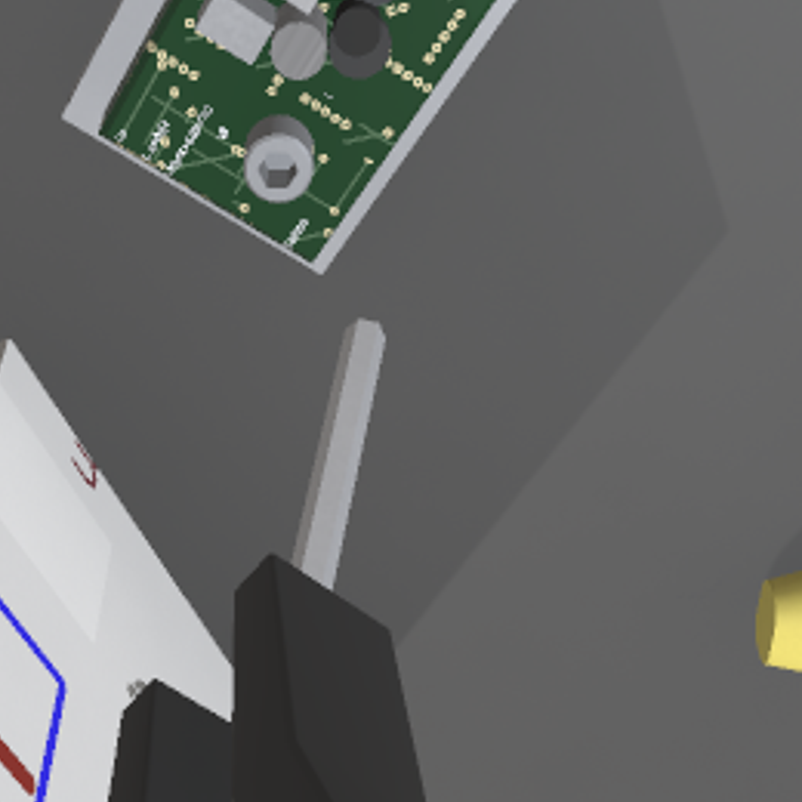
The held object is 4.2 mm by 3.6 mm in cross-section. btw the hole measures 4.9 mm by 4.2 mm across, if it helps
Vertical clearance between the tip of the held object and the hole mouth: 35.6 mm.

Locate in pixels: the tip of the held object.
(366, 331)
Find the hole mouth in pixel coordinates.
(277, 170)
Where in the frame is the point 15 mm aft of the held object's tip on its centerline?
(340, 444)
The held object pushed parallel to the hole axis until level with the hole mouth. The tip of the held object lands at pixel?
(362, 180)
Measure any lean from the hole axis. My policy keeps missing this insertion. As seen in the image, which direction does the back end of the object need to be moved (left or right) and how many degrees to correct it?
Right, 9.1 degrees
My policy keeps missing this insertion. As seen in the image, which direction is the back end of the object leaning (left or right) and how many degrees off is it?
Left, 9.1 degrees
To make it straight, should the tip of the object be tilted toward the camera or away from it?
The tip should be tilted 16.1° away from the camera.
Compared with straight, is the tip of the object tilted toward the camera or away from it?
The tip is tilted 16.1° toward the camera.
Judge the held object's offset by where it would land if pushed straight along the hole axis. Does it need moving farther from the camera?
No.
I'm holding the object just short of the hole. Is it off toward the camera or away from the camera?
It's off away from the camera.
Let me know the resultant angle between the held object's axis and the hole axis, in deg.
18.5°
